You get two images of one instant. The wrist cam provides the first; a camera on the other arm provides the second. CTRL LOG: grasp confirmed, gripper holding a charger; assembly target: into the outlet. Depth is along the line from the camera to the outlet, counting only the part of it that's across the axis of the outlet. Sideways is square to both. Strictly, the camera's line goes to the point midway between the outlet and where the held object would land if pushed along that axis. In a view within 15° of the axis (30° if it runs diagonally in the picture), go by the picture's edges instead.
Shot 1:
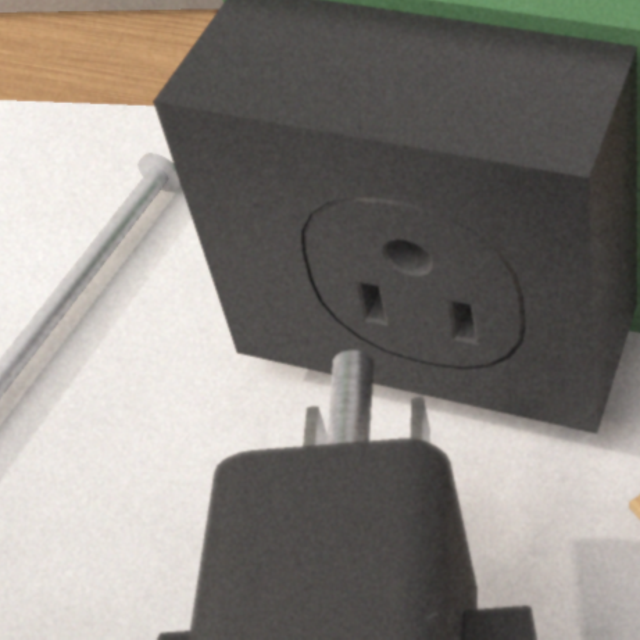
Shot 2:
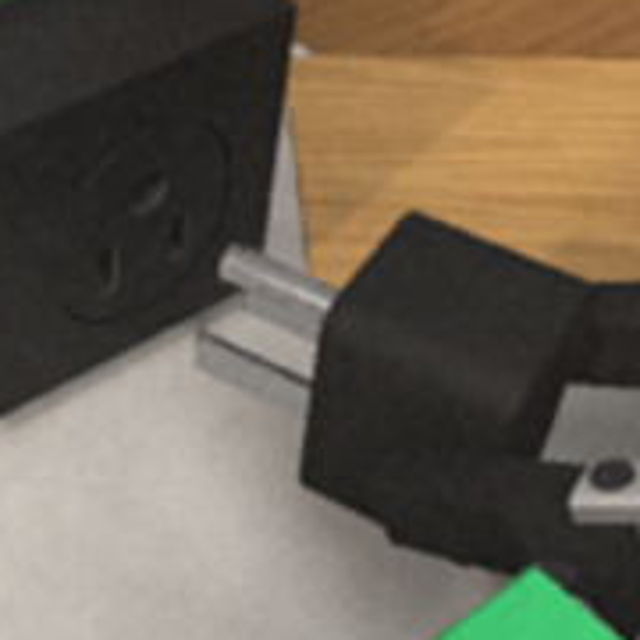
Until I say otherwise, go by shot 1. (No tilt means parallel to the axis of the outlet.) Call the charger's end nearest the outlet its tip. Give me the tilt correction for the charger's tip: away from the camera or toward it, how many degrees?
Toward the camera, 8°
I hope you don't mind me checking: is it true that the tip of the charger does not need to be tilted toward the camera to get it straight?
No
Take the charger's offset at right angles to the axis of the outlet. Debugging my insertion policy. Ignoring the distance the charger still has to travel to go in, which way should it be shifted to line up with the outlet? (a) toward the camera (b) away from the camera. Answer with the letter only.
b
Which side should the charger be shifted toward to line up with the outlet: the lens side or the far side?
the far side
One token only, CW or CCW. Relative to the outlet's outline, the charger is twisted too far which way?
CCW
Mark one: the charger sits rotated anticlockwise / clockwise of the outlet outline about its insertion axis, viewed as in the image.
anticlockwise
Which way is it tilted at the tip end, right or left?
left
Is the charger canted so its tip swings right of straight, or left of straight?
Left
